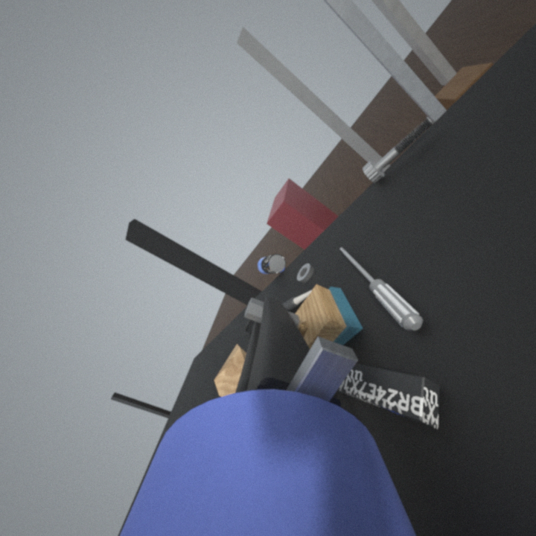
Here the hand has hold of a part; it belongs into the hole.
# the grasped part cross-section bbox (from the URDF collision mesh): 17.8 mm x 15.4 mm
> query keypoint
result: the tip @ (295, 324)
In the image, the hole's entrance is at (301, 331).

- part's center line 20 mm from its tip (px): (274, 317)
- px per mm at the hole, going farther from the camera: 0.5
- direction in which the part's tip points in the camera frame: [0.92, 0.37, 0.13]
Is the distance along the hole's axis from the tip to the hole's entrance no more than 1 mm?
no
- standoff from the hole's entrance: 6.0 mm
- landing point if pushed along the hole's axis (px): (300, 326)
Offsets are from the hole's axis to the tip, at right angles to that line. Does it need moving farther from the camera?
No.
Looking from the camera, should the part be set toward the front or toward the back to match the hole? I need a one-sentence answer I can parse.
It should be set toward the front.
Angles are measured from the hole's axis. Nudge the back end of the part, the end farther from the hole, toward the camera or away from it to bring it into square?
Toward the camera
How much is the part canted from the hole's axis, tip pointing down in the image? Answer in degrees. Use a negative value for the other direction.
-1
